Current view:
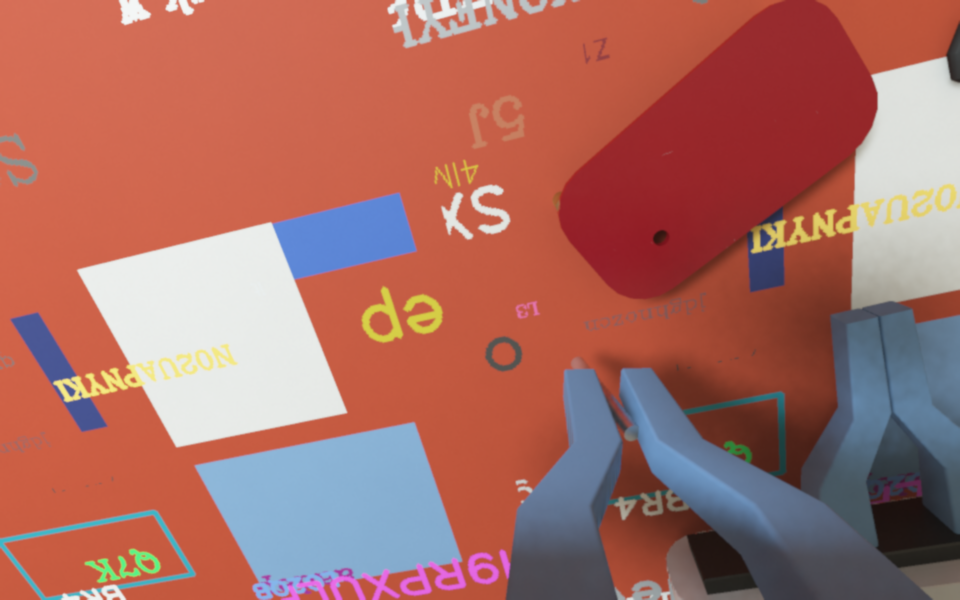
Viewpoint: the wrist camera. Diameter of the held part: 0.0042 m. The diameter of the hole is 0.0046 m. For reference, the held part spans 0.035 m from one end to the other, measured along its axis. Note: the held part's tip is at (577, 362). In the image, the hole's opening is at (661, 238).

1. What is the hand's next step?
Tilt the held part's tail end 11° to the left, pivoting on its tip. Move the held part 22 mm to the right and 36 mm toward the top of the picture. Then slide it straight in.
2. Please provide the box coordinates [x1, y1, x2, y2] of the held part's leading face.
[570, 356, 584, 369]
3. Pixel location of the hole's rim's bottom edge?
(660, 245)
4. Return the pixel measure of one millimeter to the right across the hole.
3.6
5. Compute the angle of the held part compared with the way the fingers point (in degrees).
12°
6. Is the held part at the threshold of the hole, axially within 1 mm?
no
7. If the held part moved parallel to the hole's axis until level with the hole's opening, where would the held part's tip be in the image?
(573, 350)
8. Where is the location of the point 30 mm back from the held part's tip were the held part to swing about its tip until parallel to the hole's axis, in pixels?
(597, 423)
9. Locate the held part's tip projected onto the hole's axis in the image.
(670, 245)
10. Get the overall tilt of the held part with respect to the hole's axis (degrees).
12°
